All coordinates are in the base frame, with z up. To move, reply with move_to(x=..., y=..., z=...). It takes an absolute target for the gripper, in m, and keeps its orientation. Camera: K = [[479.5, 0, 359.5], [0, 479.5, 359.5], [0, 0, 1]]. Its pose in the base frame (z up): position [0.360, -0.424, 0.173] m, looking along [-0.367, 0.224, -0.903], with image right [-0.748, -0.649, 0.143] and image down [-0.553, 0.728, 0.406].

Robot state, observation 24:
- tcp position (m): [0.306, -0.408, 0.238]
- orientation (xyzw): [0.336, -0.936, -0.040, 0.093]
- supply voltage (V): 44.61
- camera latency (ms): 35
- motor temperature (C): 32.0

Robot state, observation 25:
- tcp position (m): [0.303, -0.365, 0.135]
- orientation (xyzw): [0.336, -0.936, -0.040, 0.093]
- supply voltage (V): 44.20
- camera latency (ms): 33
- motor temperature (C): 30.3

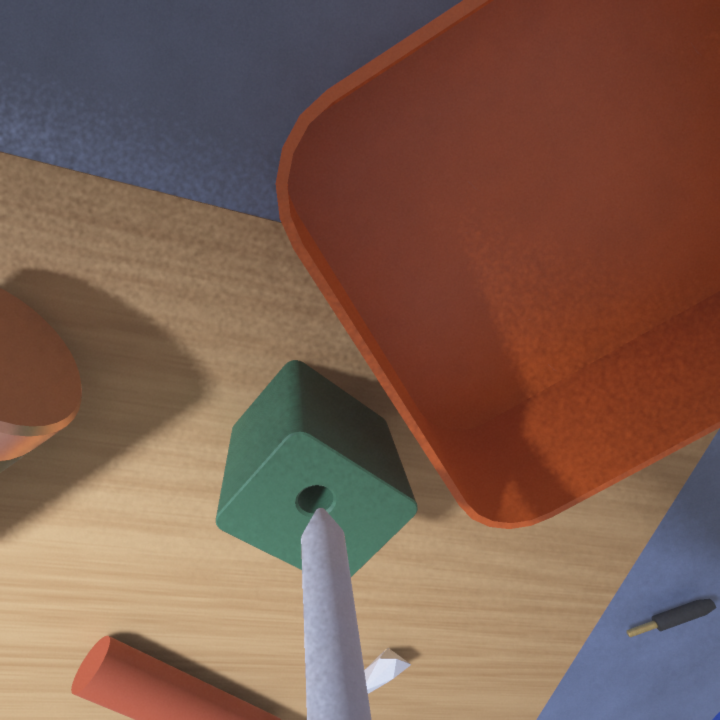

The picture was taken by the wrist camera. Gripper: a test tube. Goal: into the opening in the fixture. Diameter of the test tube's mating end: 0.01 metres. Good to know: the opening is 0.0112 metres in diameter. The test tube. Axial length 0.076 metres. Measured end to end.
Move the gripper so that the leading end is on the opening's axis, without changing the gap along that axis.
move_to(x=0.290, y=-0.350, z=0.135)
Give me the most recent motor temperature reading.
30.3 C
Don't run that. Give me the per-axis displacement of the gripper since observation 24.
[-0.003, 0.043, -0.103]
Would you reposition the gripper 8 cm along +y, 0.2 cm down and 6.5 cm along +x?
move_to(x=0.368, y=-0.285, z=0.133)
